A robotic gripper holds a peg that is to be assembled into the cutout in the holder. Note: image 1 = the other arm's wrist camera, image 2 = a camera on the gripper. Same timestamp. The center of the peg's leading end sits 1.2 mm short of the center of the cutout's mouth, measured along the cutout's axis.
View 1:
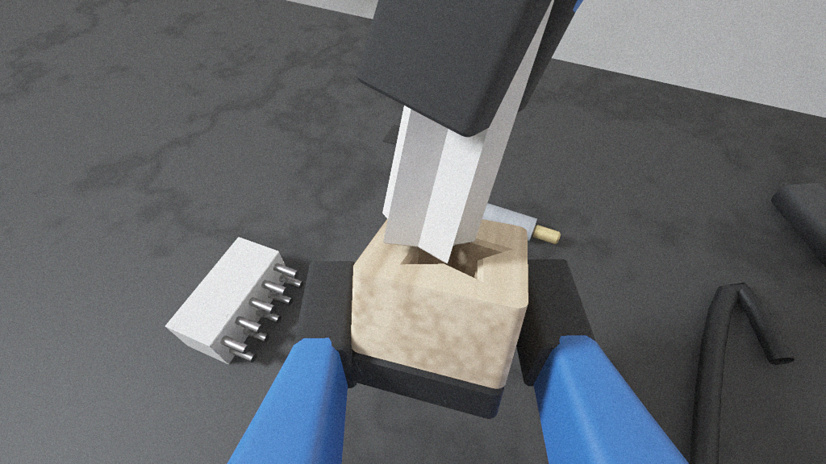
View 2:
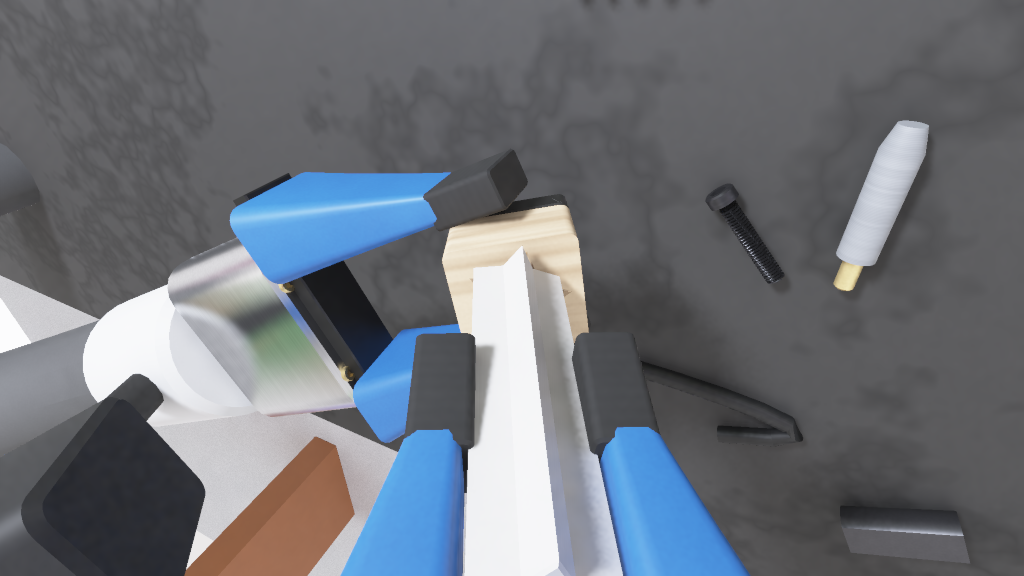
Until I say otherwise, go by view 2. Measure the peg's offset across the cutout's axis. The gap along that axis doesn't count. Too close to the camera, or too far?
Too close.
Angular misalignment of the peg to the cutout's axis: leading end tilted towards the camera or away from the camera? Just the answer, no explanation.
towards
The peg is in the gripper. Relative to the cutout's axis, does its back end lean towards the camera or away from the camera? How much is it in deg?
7° away
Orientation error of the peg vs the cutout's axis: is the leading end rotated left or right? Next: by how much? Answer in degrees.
2° left
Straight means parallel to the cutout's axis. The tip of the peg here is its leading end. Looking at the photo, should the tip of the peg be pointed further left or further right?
It should be pointed further right.
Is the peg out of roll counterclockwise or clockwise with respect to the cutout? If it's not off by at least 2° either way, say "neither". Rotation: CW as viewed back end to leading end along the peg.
neither
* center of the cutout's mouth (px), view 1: x=450, y=246
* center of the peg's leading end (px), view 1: x=424, y=235
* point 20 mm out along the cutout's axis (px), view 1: x=466, y=141
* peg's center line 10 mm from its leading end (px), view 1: x=436, y=186
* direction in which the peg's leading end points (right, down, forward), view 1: [-0.20, 0.86, 0.46]
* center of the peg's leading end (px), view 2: x=514, y=282
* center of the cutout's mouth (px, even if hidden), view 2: x=518, y=299
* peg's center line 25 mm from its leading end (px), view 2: x=521, y=363
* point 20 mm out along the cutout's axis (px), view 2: x=520, y=353
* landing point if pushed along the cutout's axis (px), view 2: x=514, y=279
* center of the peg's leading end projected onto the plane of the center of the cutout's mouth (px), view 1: x=423, y=240
